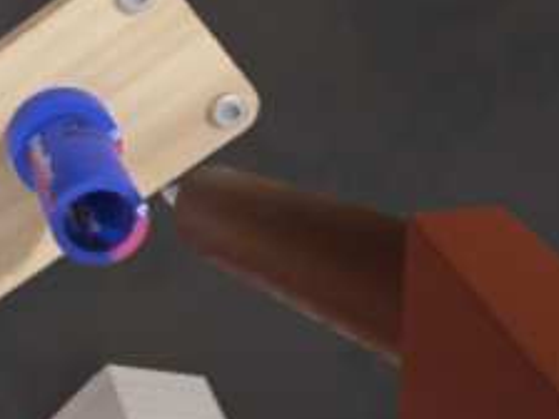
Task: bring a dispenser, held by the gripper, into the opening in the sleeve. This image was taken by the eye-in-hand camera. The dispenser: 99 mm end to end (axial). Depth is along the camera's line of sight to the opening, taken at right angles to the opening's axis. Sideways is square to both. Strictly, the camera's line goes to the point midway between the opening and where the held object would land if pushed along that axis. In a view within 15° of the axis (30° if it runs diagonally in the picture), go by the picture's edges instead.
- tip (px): (166, 191)
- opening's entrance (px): (99, 221)
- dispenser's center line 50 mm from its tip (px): (334, 261)
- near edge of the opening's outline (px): (84, 193)
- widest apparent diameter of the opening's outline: 73 px
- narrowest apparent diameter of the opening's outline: 63 px
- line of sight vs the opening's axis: 35°
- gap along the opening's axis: 0.0044 m
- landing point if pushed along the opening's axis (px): (156, 174)
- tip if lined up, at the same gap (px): (107, 239)

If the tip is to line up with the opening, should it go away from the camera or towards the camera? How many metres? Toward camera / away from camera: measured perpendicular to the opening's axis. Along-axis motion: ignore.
away, 0.0031 m

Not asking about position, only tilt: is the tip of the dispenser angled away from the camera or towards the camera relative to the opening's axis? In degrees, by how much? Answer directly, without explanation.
away, 22°

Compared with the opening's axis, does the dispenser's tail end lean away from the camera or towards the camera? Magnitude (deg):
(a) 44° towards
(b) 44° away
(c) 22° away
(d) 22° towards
d

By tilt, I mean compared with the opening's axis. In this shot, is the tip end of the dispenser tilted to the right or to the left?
It's tilted to the left.
